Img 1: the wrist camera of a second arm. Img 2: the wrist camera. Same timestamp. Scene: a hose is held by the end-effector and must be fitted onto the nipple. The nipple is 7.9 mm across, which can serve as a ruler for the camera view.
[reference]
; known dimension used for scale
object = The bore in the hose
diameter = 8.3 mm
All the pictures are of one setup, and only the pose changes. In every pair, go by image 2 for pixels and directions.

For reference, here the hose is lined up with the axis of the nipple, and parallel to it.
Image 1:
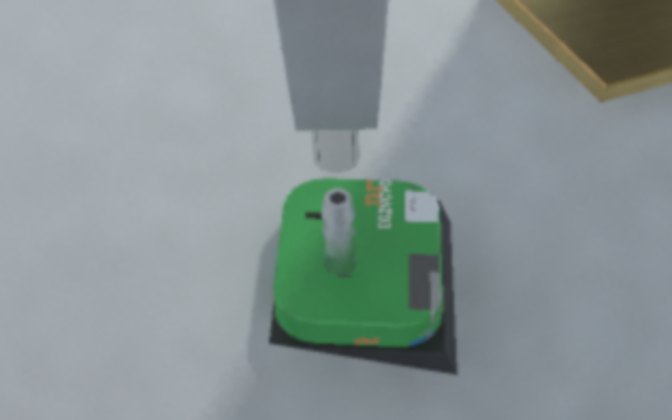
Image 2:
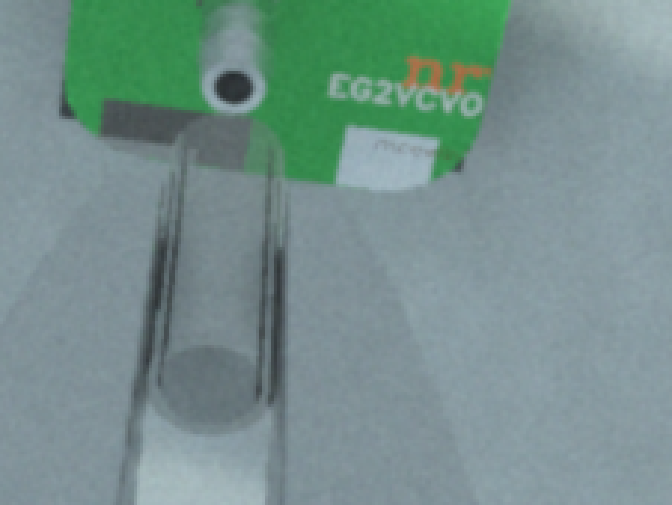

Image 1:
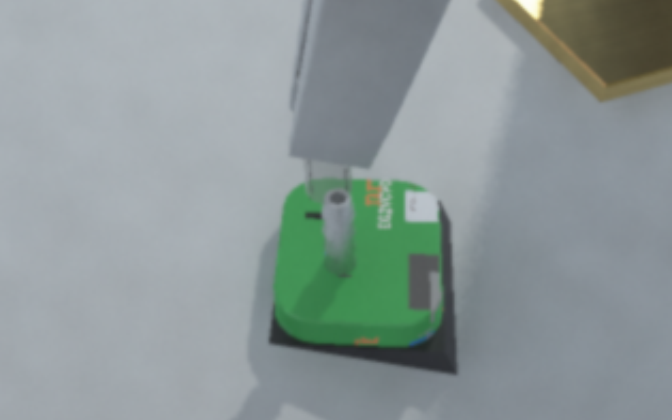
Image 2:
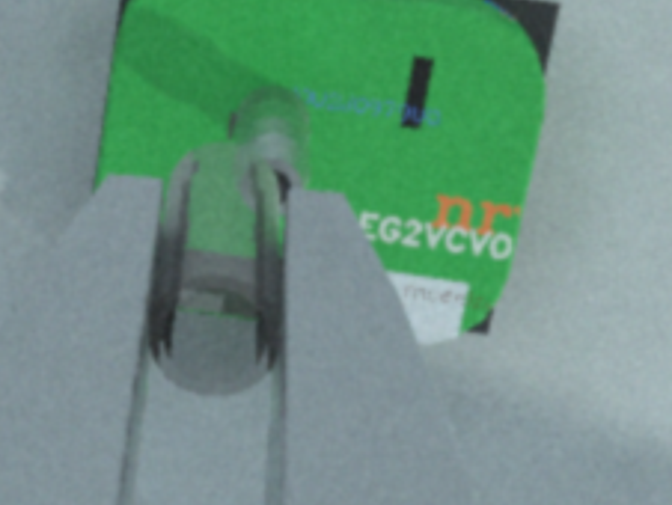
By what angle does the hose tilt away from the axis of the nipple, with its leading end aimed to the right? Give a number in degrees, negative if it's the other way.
0
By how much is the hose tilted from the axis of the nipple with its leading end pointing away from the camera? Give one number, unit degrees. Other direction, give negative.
1
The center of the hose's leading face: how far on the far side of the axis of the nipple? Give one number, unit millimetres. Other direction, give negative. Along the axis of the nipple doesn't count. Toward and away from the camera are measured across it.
-2
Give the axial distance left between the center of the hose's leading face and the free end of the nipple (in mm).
7

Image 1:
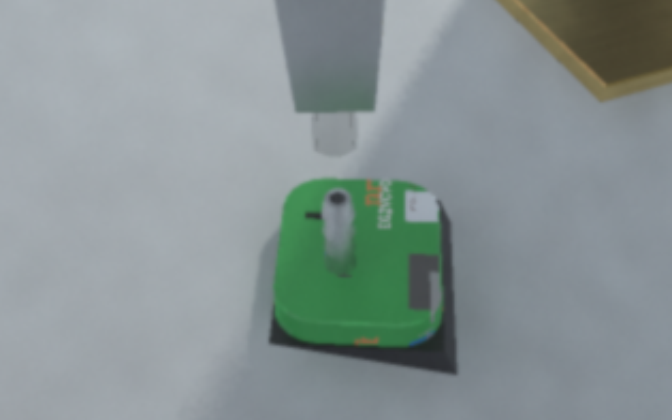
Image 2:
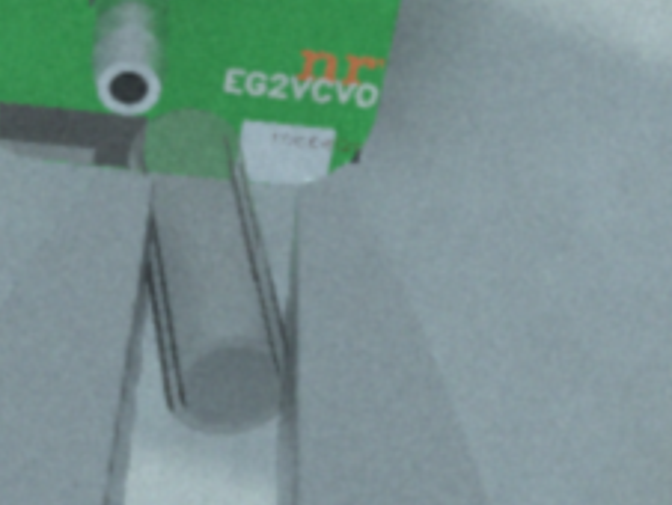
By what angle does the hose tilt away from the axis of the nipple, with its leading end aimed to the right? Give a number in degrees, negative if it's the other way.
-6
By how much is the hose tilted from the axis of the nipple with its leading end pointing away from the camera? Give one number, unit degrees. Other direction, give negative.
-1
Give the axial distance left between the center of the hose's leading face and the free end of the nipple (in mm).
11

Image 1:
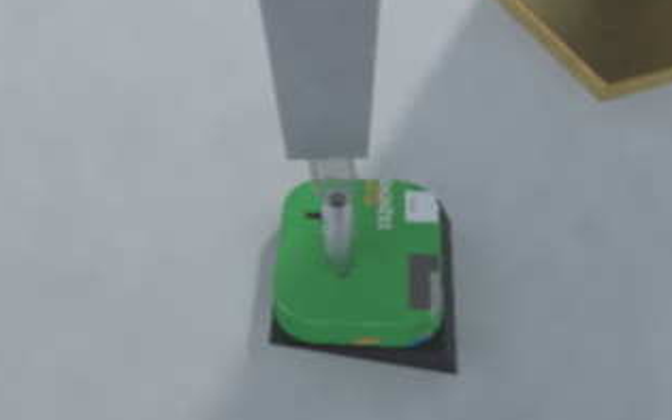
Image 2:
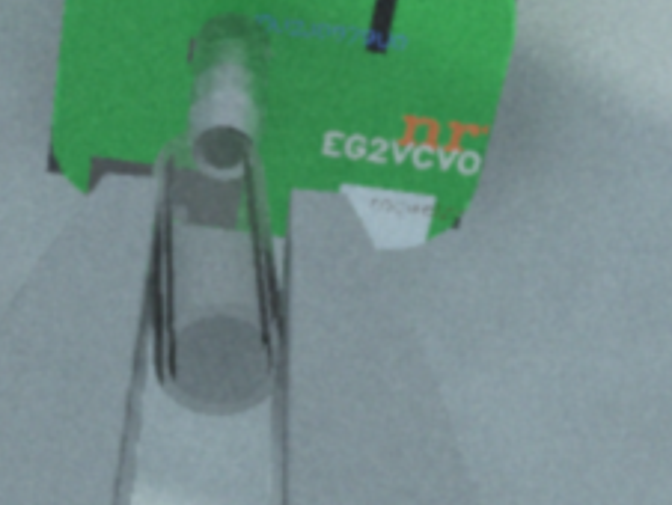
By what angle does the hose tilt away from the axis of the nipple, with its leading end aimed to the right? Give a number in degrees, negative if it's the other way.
-4
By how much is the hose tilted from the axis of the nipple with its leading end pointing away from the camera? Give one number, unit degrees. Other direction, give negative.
8
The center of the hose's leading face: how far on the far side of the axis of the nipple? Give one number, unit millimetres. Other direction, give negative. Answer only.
0
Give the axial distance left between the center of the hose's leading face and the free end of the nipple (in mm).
4

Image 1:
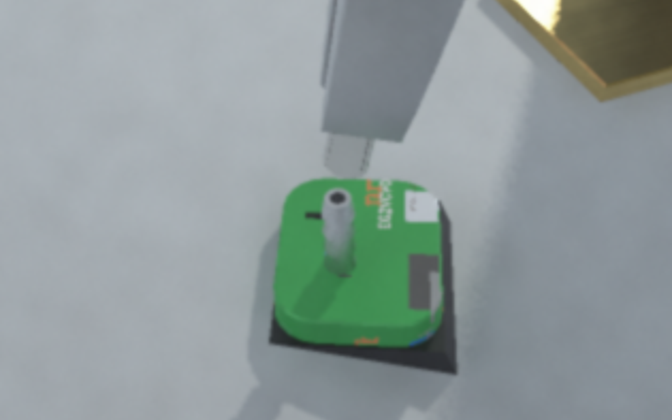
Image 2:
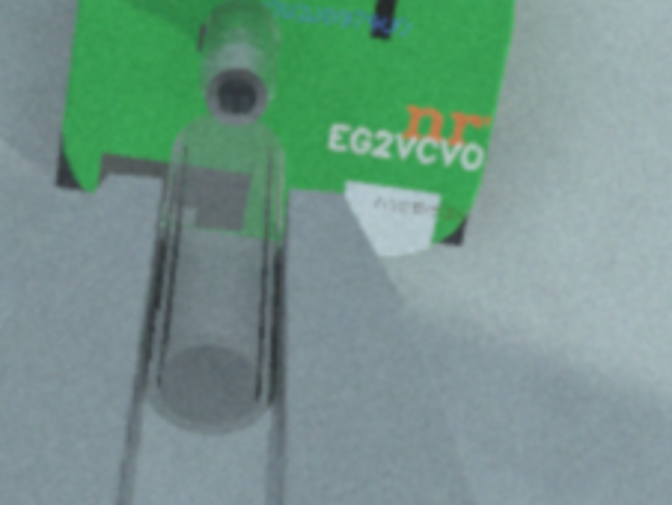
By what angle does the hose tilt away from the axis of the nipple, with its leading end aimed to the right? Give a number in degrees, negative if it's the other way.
0
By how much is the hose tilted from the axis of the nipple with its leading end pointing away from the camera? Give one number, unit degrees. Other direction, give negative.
-12
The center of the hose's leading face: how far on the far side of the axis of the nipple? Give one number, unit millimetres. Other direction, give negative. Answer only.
2
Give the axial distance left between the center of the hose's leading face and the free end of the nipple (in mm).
11
